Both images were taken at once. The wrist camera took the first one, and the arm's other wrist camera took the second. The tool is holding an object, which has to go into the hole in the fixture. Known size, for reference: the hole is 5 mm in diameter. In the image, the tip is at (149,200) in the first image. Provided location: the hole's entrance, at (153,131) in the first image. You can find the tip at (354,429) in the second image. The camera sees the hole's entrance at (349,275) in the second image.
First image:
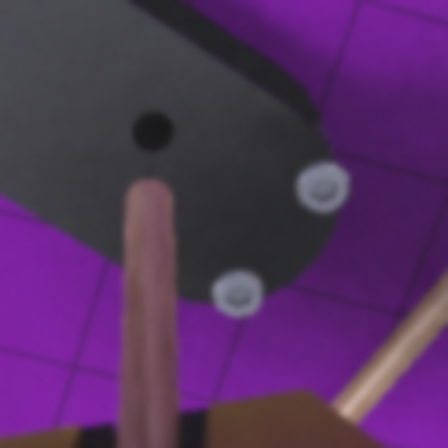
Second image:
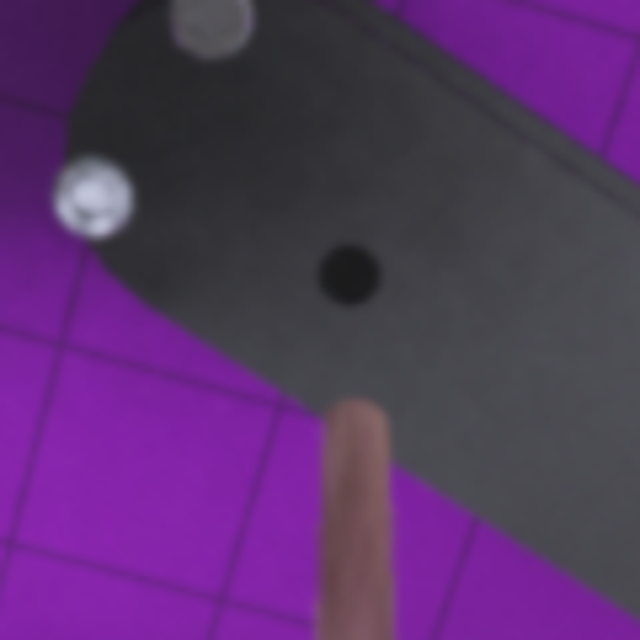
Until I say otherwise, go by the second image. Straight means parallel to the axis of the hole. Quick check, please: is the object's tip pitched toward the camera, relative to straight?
Yes
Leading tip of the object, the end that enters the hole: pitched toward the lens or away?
Toward the lens
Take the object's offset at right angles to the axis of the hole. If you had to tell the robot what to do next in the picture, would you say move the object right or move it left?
I'd say move it left.
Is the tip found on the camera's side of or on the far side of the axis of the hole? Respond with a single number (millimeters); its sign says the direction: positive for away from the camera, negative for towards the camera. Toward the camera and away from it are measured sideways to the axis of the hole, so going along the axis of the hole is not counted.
+2.9
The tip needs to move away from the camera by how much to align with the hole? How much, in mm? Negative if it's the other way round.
-2.9
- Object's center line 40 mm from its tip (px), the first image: (149,411)
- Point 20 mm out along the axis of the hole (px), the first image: (155,203)
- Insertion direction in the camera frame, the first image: [-0.01, -0.43, 0.90]
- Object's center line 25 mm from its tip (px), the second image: (355,603)
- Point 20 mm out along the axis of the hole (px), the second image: (345,361)
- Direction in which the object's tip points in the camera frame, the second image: [0.00, -0.40, 0.92]
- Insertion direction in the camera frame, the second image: [0.01, -0.37, 0.93]
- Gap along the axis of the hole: 25.6 mm
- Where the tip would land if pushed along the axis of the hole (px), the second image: (358,311)
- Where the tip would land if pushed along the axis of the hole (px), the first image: (147,107)
